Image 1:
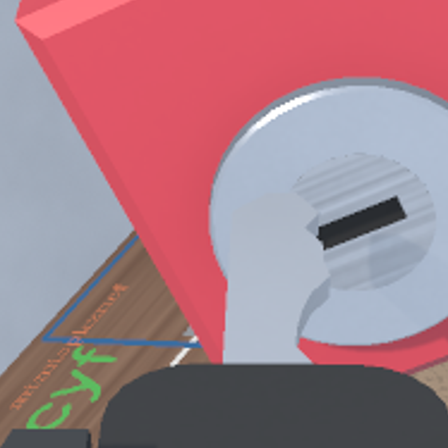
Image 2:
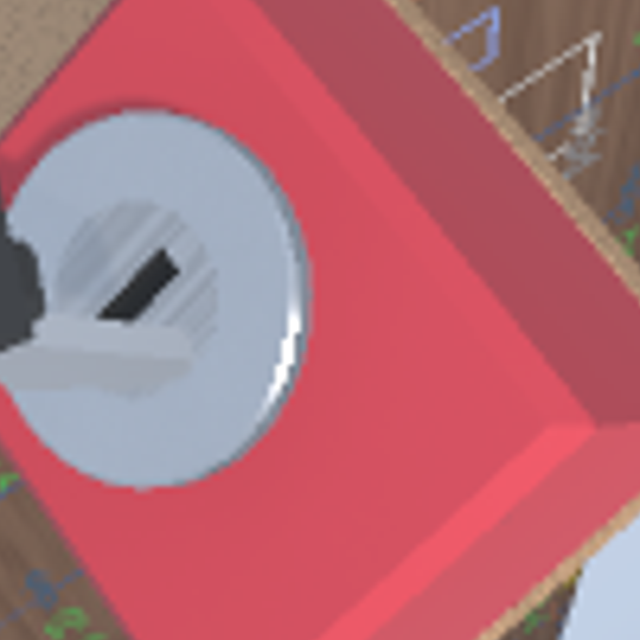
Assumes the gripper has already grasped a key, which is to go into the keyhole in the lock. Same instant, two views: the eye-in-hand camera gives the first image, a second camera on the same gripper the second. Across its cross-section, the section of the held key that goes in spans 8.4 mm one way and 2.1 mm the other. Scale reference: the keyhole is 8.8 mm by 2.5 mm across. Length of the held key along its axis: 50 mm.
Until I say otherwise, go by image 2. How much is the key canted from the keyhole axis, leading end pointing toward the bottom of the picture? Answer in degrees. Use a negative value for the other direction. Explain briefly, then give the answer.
Leading end at (165, 365)
10 mm back along its center line: (75, 357)
If it were straight, that would be at (75, 368)
The difference has a component of 10.7 px toward the top of the picture
At about 15.96 px/mm, that's 10.7 / 15.96 = 0.7 mm
Its back end leans asin(0.7 / 10) = 4° that way, so its leading end points toward the bottom of the picture
So: +4

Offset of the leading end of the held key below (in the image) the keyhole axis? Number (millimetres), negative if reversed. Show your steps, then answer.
Leading end at (165, 365), keyhole at (133, 299)
Gap along the axis ≈ 8.6 mm
Pushed straight in, it lands at (234, 363)
Its miss has a component of 64.2 px toward the bottom of the picture
Scale that way ≈ 14.07 px/mm
Offset = 64.2 / 14.07 = 4.6 mm
So: +4.6

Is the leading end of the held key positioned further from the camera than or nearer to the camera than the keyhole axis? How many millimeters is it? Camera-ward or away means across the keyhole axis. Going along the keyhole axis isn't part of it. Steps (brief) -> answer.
Image 2: leading end at (165, 365), keyhole at (133, 299)
Image 1: leading end at (282, 203), keyhole at (357, 224)
Let g be the gap along the axis, d the offset away from image 2's camera, and s the offset downward in image 2
s ≈ 4.6 mm
In image 2 it looks -2.2 mm out along the axis: 0.58 g + 0.82 d - 0.02 s = -2.2
In image 1 it looks -6.4 mm across the axis (right is positive): 0.93 d + 0.37 s = -6.4
Solving: g = 8.7 mm, d = -8.7 mm
So: nearer, 8.7 mm

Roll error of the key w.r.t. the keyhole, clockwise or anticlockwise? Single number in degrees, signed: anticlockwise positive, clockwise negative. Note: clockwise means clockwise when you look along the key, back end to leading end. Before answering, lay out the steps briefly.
Across its leading end, its midline runs from (162, 350) to (169, 380)
Matched to the keyhole, that would run from (157, 353) to (174, 377)
So it's rolled about 25° clockwise
So: -25
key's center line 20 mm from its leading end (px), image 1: (278, 342)
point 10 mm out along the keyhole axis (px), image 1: (361, 280)
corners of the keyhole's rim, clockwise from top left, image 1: (308, 230), (397, 195), (407, 217), (319, 252)
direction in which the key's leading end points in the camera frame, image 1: [0.02, -0.65, 0.76]
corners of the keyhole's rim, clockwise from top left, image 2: (161, 245), (180, 271), (105, 353), (87, 327)
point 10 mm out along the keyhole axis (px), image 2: (48, 298)
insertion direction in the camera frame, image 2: [0.63, 0.00, 0.78]
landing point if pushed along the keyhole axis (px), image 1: (281, 157)

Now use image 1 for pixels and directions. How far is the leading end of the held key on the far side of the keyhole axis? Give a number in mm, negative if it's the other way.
-7.2

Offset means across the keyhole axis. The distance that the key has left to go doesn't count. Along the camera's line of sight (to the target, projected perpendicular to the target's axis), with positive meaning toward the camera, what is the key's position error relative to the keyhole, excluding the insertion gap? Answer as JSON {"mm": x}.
{"mm": 7.2}
